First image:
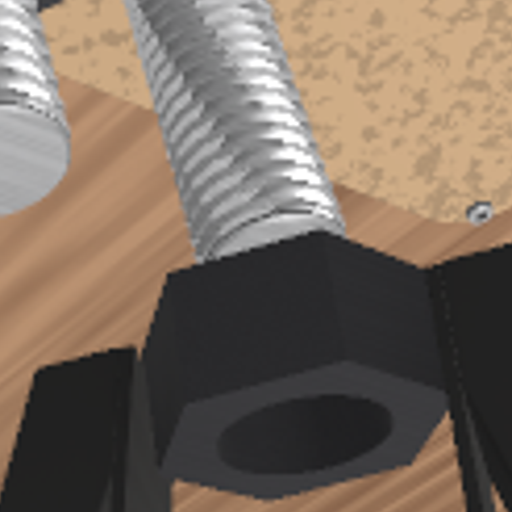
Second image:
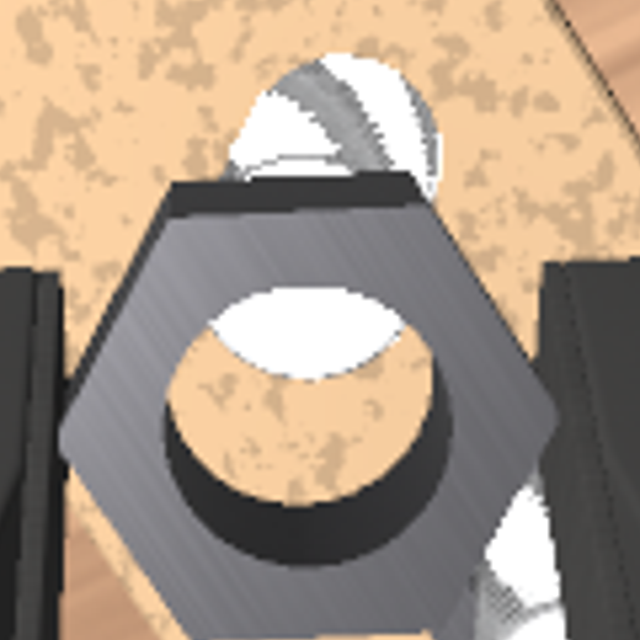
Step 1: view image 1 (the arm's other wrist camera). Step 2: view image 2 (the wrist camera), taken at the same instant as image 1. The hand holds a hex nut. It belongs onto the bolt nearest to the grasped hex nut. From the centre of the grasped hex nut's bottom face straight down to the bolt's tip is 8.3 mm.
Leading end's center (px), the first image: (282, 309)
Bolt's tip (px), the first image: (277, 264)
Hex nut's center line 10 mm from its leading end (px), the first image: (299, 402)
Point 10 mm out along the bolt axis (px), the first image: (302, 345)
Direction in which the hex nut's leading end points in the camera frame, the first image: [-0.15, -0.87, 0.47]
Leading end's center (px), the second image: (299, 375)
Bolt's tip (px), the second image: (304, 269)
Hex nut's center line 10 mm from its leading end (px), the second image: (305, 413)
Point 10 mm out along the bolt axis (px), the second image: (292, 308)
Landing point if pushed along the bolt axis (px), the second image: (309, 340)
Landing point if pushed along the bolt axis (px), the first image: (261, 241)
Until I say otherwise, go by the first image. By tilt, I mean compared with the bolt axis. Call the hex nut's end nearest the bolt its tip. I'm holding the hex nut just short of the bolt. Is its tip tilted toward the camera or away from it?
Toward the camera.
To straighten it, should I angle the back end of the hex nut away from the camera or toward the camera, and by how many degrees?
Toward the camera, 3 degrees
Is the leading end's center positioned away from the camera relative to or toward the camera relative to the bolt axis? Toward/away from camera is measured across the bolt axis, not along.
Toward
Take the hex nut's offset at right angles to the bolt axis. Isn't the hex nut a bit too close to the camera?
Yes
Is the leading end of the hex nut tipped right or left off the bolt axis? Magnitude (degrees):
Right, 6°
